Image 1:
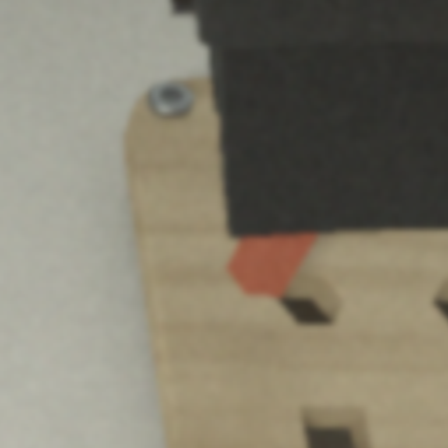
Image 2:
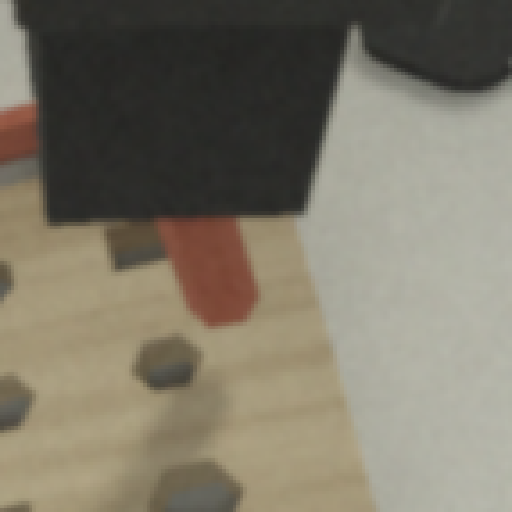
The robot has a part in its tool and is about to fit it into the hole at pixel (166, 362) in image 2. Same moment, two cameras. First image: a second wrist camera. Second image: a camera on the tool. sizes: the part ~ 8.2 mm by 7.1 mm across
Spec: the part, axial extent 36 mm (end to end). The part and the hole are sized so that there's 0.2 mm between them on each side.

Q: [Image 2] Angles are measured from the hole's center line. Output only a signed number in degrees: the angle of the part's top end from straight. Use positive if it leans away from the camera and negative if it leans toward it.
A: 4

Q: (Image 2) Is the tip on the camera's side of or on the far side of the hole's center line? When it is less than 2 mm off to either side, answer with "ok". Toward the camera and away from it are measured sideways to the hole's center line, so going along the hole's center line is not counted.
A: ok
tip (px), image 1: (260, 272)
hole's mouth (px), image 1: (311, 298)
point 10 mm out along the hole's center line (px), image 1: (334, 254)
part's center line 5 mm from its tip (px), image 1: (272, 250)
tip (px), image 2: (224, 304)
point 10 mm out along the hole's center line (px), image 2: (148, 313)
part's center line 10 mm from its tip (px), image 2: (205, 247)
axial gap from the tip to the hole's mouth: 7.3 mm
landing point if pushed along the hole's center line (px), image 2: (234, 341)
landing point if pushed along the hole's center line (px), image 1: (246, 304)
